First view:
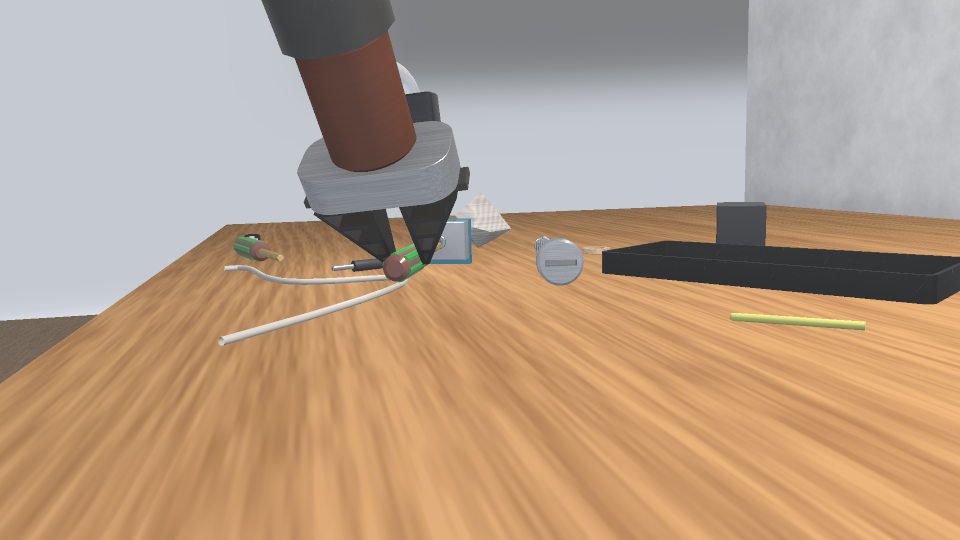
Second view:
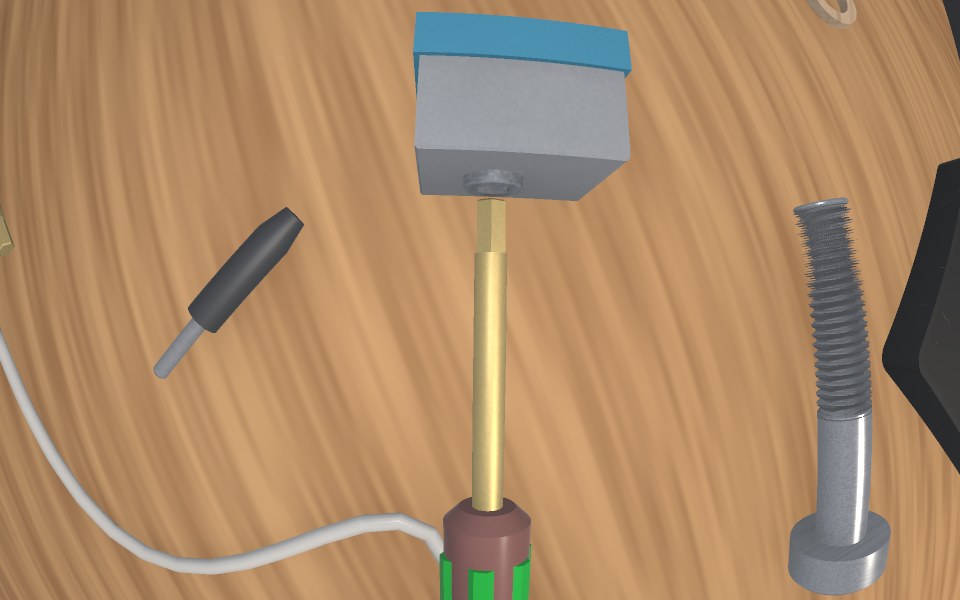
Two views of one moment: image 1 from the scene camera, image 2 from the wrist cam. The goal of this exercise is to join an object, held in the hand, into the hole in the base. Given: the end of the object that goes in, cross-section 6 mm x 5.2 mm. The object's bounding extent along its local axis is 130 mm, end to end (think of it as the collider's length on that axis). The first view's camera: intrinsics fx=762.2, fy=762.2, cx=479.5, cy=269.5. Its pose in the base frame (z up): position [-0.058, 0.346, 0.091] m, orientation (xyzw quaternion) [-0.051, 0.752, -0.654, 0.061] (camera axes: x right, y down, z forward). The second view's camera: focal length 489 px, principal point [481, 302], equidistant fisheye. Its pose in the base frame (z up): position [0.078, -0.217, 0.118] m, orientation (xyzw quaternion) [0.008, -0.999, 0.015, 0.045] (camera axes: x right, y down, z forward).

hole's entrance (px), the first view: [438, 242]
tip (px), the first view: [438, 245]
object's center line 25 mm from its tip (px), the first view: [431, 249]
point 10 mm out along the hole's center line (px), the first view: [436, 243]
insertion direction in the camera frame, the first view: [0.16, -0.14, 0.98]
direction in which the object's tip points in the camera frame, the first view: [0.15, -0.14, 0.98]
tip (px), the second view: [491, 201]
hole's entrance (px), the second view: [493, 189]
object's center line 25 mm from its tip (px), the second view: [489, 335]
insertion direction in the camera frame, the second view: [0.01, -1.00, 0.03]
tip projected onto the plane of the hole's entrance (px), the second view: [491, 193]
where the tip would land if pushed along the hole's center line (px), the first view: [438, 245]
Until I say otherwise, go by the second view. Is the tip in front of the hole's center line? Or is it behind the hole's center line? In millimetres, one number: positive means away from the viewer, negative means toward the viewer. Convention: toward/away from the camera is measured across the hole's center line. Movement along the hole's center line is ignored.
2.5
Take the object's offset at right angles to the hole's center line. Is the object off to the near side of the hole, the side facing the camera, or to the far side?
far
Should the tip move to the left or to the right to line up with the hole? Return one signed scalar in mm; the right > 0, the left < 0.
0.3
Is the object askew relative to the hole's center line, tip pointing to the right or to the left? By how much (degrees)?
0°
